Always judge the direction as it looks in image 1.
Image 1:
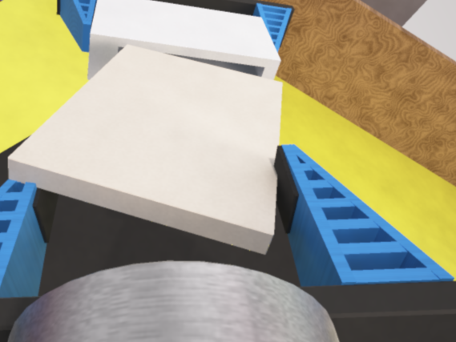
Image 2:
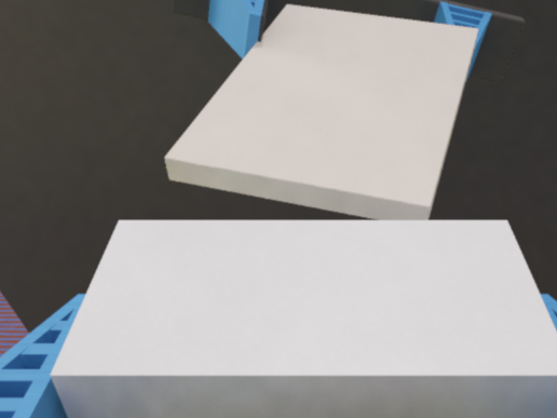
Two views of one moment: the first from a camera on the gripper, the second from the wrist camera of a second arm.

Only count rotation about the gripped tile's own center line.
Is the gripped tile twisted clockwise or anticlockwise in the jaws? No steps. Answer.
clockwise

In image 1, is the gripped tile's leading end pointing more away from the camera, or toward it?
away
